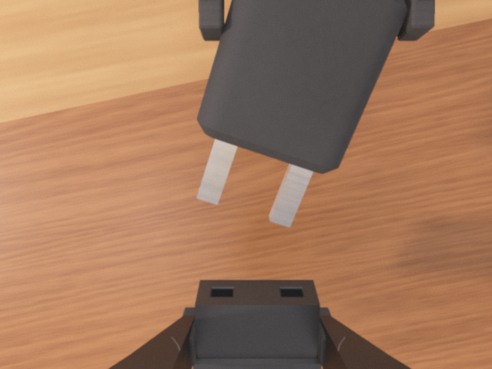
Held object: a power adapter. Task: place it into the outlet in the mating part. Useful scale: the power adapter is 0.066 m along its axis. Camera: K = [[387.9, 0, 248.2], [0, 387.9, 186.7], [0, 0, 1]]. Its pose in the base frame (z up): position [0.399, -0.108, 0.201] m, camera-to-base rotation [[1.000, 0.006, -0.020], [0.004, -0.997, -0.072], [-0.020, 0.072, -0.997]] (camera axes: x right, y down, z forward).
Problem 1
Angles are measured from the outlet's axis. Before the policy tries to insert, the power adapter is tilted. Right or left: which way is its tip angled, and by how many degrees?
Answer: Left, 19 degrees
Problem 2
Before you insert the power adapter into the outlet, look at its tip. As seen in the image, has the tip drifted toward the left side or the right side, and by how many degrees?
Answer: The left side, 19 degrees
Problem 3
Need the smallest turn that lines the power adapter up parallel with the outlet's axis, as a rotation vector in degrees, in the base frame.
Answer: [0, -5, 18]
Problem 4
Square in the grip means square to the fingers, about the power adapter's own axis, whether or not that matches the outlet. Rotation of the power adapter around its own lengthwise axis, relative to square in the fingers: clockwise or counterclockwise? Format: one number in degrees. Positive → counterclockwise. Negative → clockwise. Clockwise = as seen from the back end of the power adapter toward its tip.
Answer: 0
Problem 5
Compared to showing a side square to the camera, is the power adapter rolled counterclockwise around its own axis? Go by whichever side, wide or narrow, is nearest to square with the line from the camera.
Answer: Yes
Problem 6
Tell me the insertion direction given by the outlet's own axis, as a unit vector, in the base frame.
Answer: [0.00, -0.96, -0.27]
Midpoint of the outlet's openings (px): [257, 291]
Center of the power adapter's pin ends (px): [243, 211]
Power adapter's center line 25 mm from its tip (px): [272, 131]
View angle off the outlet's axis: 55 deg
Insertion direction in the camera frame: [0.00, 0.94, 0.34]
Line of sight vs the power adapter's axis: 67 deg
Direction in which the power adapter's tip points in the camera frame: [-0.32, 0.89, 0.33]
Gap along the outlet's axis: 27.7 mm
